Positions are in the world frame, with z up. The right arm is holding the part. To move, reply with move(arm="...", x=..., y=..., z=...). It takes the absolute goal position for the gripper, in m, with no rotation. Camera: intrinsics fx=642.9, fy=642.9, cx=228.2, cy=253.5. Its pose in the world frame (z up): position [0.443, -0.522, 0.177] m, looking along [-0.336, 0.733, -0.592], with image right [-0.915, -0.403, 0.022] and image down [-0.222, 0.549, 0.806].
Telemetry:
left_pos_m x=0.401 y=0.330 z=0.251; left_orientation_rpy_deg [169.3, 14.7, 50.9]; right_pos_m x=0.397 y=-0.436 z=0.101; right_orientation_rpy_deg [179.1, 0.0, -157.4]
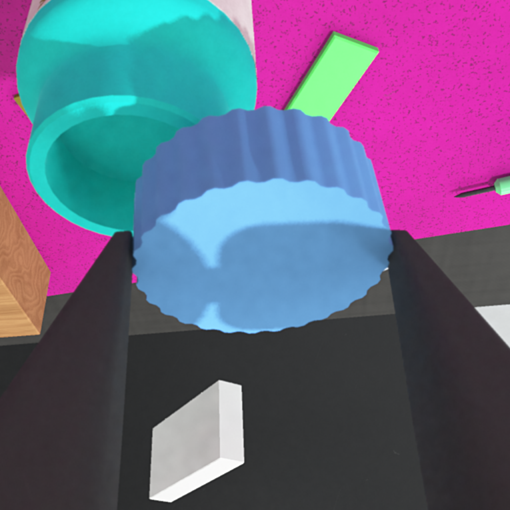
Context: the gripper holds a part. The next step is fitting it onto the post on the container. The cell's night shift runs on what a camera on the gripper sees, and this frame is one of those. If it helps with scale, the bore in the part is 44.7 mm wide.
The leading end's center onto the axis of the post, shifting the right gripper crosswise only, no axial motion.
move(arm="right", x=0.420, y=-0.424, z=0.101)
